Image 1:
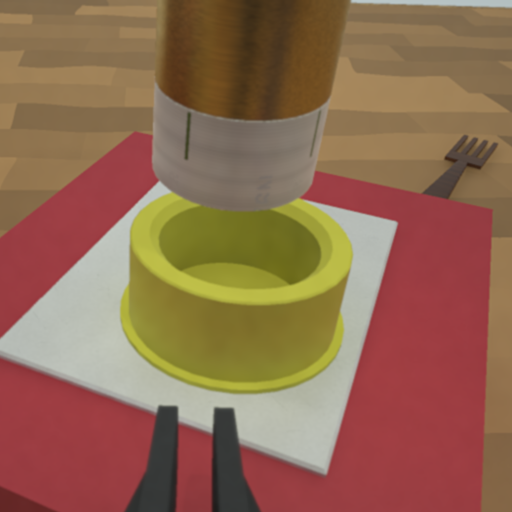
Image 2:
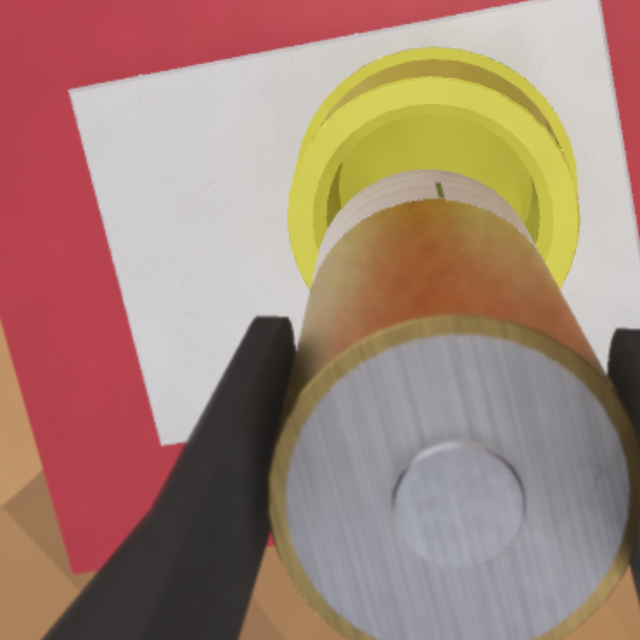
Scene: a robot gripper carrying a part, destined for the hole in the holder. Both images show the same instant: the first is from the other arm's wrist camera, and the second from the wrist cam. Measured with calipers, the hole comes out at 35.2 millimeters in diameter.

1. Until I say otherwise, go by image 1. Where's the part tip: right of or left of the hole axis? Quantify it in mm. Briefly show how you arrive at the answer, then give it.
Tip at (232, 166), hole at (240, 234)
Gap along the axis ≈ 14.8 mm
Pushed straight in, it lands at (225, 228)
Its miss has a component of 15.6 px left
Scale that way ≈ 4.63 px/mm
Offset = 15.6 / 4.63 = 3.4 mm
Answer: Left, 3.4 mm

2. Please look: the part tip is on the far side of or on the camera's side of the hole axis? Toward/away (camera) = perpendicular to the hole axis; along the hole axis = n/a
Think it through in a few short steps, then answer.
Image 1: tip at (232, 166), hole at (240, 234)
Image 2: tip at (426, 277), hole at (432, 222)
Let g be the gap along the axis, d the offset away from image 1's camera, and s the offset to the right in image 1
s ≈ -3.4 mm
In image 1 it looks 13.7 mm out along the axis: 0.85 g + 0.52 d + 0.01 s = 13.7
In image 2 it looks -0.1 mm across the axis (right is positive): -0.86 d - 0.52 s = -0.1
Solving: g = 14.8 mm, d = 2.2 mm
Answer: Far side

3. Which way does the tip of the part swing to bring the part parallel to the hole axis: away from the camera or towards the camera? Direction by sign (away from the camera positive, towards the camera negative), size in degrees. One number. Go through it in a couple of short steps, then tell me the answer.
Tip at (232, 166)
30 mm back along its center line: (250, 19)
If it were straight, that would be at (249, 14)
The difference has a component of 3.7 px towards the camera
At about 1.38 px/mm, that's 3.7 / 1.38 = 2.7 mm
Its tail end leans asin(2.7 / 30) = 5° that way, so its tip points away from the camera
Answer: -5

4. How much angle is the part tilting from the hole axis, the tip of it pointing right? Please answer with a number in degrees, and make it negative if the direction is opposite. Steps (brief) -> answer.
Tip at (232, 166)
30 mm back along its center line: (250, 19)
If it were straight, that would be at (249, 14)
The difference has a component of 1.7 px right
At about 5.65 px/mm, that's 1.7 / 5.65 = 0.3 mm
Its tail end leans asin(0.3 / 30) = 1° that way, so its tip points left
Answer: -1
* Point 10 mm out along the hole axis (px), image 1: (245, 193)
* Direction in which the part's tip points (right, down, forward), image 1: [-0.03, 0.77, 0.63]
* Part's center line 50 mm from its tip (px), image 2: (449, 438)
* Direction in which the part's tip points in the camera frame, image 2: [-0.01, -0.14, 0.99]
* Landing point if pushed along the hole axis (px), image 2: (429, 245)
